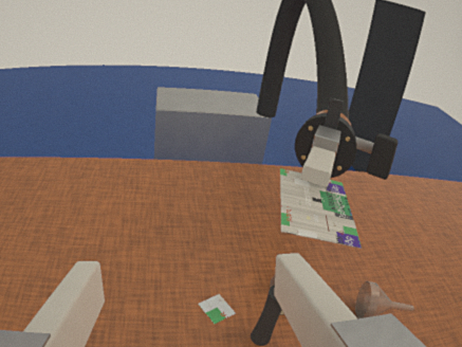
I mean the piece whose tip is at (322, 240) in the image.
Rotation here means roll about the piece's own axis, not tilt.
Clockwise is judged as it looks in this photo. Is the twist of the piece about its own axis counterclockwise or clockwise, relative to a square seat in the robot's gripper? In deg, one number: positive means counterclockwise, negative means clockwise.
-1
